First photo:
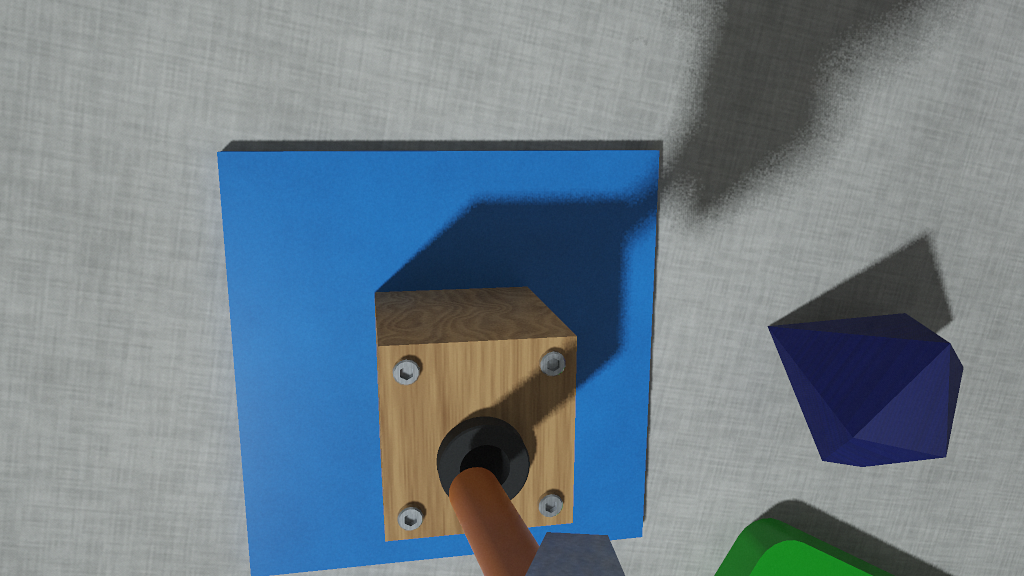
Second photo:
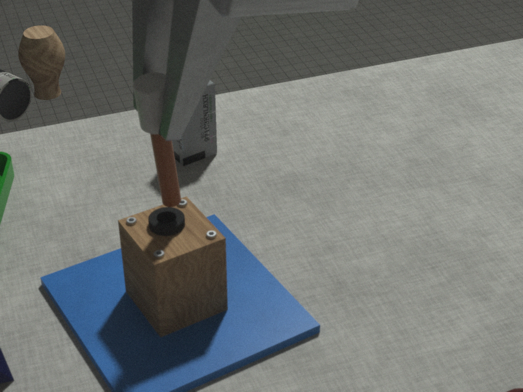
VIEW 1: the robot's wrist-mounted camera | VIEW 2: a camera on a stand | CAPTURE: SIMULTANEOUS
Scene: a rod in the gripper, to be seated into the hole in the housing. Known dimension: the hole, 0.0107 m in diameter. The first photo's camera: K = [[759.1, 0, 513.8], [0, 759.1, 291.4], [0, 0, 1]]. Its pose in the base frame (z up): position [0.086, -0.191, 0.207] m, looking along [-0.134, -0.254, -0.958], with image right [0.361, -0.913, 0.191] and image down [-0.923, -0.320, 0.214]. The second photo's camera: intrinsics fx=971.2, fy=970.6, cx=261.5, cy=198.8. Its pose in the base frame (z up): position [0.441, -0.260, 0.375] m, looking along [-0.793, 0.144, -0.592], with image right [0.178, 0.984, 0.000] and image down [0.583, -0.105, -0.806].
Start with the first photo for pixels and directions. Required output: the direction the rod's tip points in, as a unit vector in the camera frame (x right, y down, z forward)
[-0.28, -0.18, 0.94]

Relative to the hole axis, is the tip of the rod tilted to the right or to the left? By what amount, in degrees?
5.7° left

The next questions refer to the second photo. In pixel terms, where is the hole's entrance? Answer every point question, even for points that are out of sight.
[166, 217]

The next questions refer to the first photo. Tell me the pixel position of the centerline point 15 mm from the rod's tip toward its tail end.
[493, 526]

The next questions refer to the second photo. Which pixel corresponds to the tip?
[171, 201]

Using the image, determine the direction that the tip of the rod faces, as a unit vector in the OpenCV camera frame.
[0.07, 0.76, 0.65]

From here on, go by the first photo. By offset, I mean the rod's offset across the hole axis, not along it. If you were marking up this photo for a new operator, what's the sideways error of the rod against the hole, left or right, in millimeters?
Left, 4 mm

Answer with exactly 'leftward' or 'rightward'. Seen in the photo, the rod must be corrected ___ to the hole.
rightward

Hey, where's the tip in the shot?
[473, 490]

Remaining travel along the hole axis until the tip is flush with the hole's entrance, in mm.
9 mm

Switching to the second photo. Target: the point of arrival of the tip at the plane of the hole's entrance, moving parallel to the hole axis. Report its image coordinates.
[172, 215]

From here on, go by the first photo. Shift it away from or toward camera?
Away

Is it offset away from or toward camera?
Toward

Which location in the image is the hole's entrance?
[485, 468]

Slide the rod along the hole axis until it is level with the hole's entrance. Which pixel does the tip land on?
[467, 469]

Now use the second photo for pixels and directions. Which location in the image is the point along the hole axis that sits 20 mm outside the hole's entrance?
[164, 186]
